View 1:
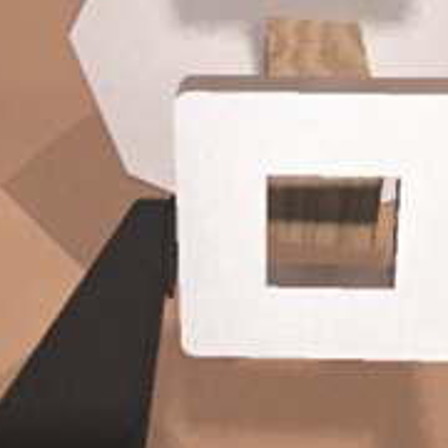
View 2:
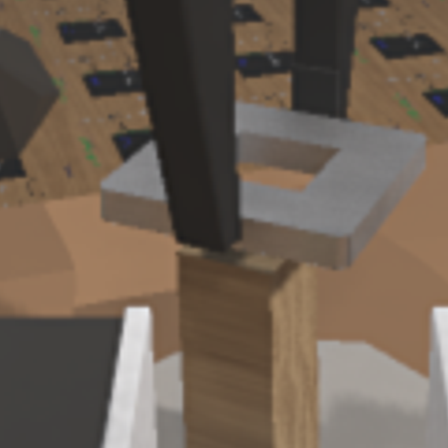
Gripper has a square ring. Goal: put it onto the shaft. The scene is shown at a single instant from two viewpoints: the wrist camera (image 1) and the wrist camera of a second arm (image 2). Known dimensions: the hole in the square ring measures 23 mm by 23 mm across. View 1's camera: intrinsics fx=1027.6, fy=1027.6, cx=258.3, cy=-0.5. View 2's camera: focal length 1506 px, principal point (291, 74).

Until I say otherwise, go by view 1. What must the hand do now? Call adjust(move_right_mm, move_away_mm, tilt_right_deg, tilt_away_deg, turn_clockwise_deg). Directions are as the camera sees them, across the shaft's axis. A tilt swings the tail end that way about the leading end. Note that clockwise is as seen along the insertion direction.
adjust(-1.0, 5.2, 2, 2, 5)
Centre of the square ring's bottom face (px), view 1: (330, 210)
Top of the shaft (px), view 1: (323, 196)
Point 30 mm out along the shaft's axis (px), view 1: (333, 296)
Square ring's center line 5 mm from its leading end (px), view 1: (331, 225)
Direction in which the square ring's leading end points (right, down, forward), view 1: [0.03, -0.36, 0.93]
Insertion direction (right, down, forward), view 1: [0.00, -0.38, 0.93]
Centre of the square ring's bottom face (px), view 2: (269, 191)
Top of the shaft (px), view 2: (248, 239)
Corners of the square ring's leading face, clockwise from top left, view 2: (95, 220), (206, 125), (427, 165), (346, 273)
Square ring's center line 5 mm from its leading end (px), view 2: (269, 170)
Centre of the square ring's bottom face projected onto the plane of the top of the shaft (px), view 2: (270, 244)
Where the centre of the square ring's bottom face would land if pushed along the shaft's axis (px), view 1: (326, 172)
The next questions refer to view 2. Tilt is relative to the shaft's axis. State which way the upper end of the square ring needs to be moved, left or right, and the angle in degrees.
Left, 2.0 degrees
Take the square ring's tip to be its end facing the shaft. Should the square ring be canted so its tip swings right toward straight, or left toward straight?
Right
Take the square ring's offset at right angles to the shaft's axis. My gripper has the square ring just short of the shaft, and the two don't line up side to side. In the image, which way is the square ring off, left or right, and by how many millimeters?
Right, 4.7 mm
